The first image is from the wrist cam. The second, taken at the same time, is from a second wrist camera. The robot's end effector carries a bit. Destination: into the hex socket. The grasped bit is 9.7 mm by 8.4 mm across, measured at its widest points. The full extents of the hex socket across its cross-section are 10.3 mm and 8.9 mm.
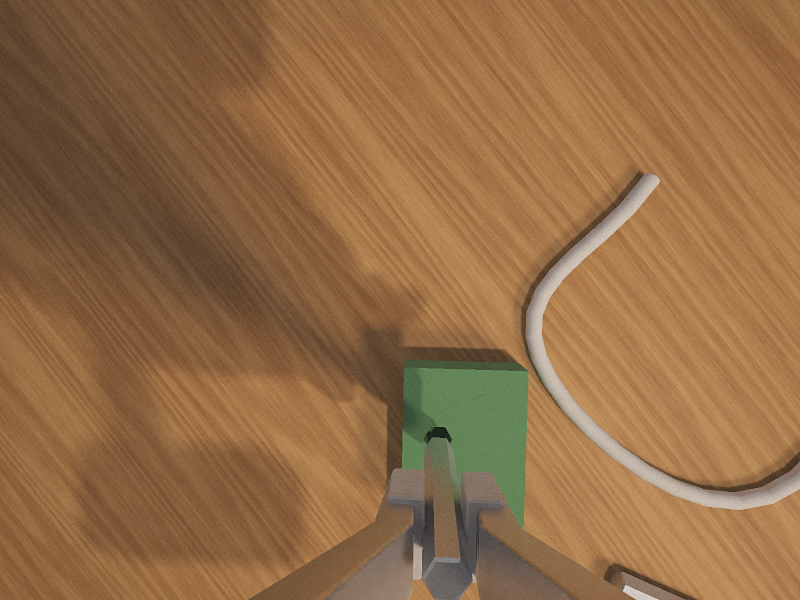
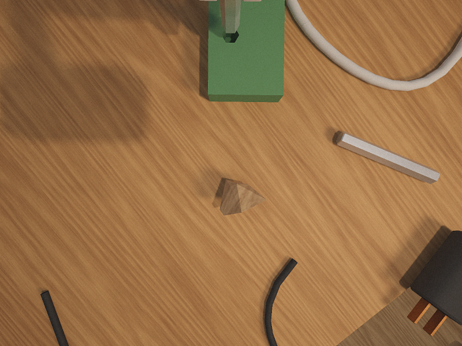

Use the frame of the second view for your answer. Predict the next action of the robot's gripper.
It's lined up and straight, so push it straight in.
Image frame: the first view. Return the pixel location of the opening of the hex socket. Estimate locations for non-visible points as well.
x=437, y=439
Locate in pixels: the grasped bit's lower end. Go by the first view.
x=438, y=449
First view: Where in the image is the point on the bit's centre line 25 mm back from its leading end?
x=441, y=482
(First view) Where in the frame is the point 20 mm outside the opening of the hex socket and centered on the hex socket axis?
x=440, y=461
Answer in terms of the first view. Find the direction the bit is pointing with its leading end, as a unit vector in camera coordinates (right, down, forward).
[0.06, -0.04, 1.00]
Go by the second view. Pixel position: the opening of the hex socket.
x=230, y=34
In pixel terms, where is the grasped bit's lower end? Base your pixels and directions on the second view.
x=230, y=25
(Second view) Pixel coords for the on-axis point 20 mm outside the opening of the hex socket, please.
x=230, y=14
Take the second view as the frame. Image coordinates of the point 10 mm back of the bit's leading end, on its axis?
x=230, y=14
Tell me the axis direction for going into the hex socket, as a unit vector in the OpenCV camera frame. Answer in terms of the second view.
[-0.01, -0.02, 1.00]
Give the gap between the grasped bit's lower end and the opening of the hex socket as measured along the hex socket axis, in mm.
10 mm
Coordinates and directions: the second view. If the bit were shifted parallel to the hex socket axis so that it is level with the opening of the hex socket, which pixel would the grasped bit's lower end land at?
x=230, y=34
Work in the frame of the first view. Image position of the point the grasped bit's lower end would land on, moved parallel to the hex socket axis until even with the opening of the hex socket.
x=437, y=439
